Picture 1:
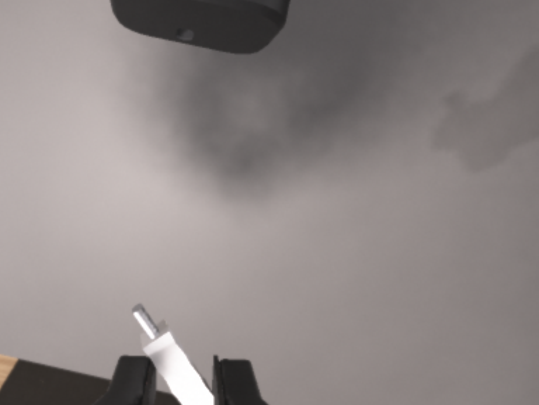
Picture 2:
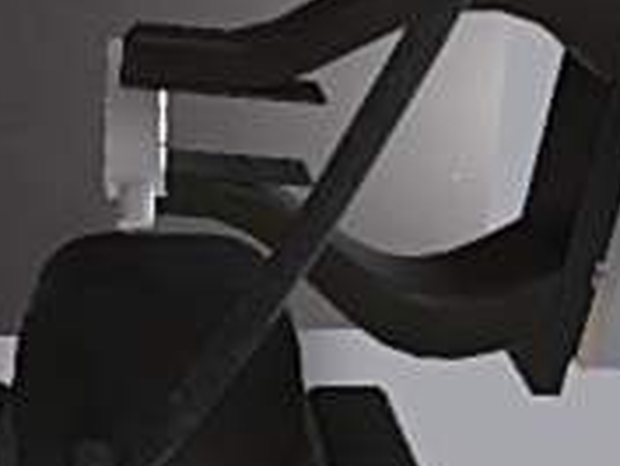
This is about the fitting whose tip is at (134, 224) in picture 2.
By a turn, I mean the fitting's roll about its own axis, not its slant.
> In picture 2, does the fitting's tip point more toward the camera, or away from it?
Toward
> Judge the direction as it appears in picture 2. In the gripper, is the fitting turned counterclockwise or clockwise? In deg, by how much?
11 deg counterclockwise
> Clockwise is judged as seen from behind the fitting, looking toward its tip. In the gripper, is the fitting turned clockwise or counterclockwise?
Clockwise
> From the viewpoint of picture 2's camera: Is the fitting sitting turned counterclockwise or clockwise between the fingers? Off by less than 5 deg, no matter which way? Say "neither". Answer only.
Counterclockwise
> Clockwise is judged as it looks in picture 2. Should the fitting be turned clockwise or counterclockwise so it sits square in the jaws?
Clockwise
